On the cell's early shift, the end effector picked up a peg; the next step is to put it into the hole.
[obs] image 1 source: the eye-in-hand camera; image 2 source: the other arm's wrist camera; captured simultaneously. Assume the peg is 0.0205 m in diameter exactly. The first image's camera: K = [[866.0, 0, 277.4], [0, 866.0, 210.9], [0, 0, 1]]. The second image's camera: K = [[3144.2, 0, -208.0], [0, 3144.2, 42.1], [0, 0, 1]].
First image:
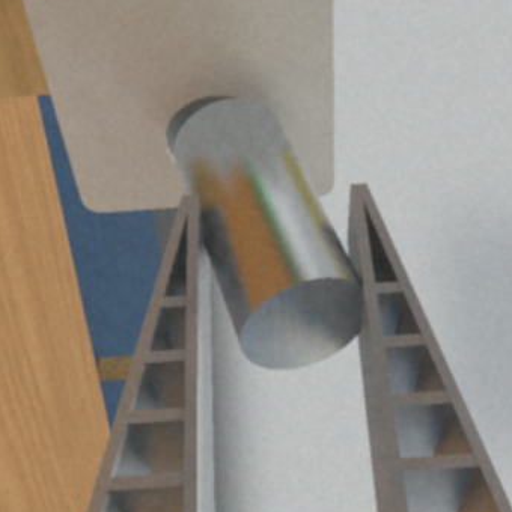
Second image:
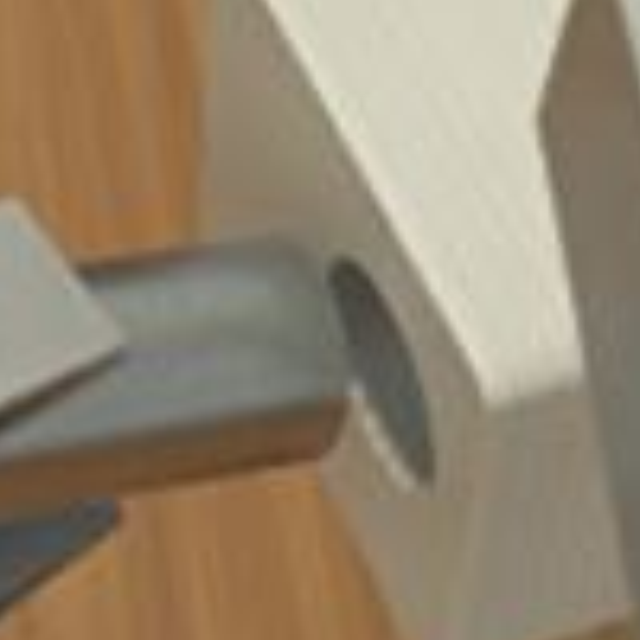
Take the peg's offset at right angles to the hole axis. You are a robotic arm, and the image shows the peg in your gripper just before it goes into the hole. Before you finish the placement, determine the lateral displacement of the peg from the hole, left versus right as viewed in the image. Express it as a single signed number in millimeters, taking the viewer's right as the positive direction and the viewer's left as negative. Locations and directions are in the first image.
+1.2 mm
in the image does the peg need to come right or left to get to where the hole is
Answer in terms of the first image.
left
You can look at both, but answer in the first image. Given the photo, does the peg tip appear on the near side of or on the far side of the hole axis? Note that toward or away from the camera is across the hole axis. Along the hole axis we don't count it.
Near side
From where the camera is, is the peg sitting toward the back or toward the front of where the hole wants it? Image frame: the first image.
front
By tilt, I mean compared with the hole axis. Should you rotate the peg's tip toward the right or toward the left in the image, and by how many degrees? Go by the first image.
Toward the right, 15°
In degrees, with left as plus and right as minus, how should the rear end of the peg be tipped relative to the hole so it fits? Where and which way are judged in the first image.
+15°
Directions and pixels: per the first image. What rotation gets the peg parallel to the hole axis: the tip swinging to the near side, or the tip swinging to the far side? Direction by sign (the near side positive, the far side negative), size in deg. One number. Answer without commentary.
1
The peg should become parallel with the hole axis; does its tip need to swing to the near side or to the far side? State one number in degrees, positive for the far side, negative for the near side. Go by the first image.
-1
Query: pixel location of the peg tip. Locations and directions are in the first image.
(228, 144)
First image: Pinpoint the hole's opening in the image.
(221, 140)
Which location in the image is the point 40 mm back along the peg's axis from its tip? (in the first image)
(297, 306)
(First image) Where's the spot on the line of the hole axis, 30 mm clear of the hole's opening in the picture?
(222, 256)
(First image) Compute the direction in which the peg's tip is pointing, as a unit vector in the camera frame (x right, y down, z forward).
[-0.30, -0.66, 0.68]
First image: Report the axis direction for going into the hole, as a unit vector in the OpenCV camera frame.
[-0.05, -0.71, 0.71]
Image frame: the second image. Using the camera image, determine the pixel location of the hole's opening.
(379, 374)
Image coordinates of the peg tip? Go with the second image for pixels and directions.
(289, 346)
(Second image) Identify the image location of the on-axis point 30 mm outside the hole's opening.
(58, 481)
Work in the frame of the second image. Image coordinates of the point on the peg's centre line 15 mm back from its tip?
(135, 373)
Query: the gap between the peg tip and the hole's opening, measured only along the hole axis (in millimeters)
6.6 mm
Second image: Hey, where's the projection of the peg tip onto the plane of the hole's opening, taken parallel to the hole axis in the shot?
(358, 323)
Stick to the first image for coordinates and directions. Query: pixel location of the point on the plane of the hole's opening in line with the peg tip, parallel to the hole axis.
(228, 121)
